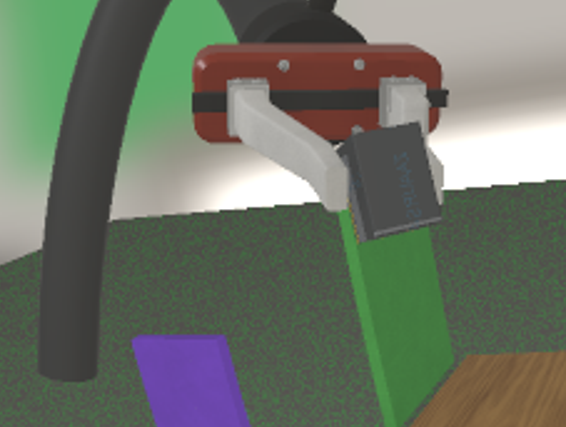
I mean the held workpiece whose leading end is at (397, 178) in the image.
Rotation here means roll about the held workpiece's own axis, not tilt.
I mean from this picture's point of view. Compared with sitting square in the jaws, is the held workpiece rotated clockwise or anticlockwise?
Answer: Anticlockwise
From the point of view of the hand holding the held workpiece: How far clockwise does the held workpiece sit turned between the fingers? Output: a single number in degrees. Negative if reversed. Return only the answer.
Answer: +9.2
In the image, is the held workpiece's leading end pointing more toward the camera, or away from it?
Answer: Toward
